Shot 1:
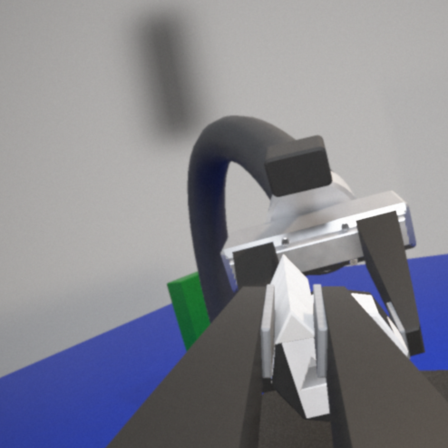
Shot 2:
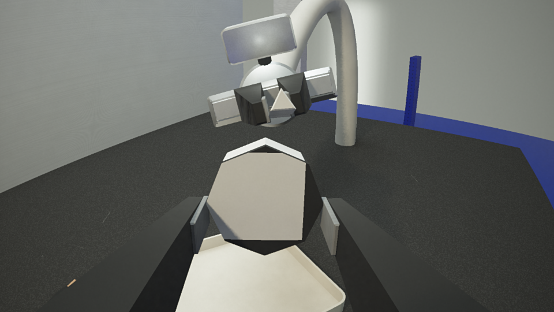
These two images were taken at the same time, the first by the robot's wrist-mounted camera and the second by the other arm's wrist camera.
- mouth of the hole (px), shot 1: (317, 376)
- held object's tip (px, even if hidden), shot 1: (286, 272)
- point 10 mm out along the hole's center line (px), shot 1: (319, 395)
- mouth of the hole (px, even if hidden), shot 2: (281, 189)
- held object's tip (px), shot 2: (282, 102)
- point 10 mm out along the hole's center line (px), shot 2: (280, 181)
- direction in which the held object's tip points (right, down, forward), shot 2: [0.06, 0.00, -1.00]
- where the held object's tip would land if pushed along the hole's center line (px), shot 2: (282, 102)
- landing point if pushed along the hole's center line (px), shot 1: (286, 269)

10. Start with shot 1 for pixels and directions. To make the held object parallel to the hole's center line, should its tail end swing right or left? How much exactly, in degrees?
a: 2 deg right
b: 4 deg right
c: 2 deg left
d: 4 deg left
d

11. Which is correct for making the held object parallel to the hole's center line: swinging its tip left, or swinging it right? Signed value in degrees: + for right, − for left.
4

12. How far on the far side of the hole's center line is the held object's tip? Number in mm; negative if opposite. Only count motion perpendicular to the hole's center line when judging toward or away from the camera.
-34.1

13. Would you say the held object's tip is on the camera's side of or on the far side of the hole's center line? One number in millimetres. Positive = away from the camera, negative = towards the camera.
-34.1

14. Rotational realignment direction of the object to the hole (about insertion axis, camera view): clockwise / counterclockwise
counterclockwise

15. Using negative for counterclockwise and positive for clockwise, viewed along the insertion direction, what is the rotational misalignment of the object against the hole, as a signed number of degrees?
+6°

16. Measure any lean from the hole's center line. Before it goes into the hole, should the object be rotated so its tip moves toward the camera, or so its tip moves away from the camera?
It should be rotated so its tip moves away from the camera.

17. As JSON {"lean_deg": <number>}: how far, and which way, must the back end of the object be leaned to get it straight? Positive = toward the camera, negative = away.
{"lean_deg": 12}

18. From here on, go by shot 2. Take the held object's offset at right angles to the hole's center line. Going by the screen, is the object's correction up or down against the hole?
The correction is down on the screen.

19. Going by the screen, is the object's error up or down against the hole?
The error is up on the screen.
